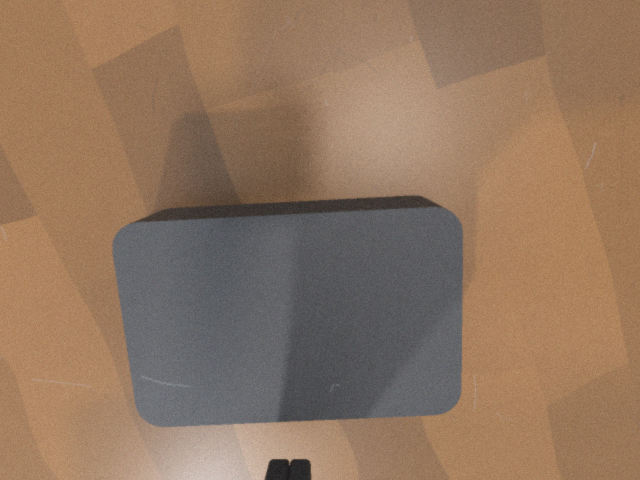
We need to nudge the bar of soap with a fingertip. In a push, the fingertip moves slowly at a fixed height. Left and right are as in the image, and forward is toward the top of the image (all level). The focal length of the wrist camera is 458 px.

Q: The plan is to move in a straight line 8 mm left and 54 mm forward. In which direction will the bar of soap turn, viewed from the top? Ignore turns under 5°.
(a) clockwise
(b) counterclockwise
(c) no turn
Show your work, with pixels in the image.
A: The push goes from (290, 471) to (257, 292).
In the image, it goes mostly up.
The center of mass is at (295, 305).
The push's line passes left of the center of mass.
Pushing up, left of the center of mass, turns it clockwise.
Answer: a
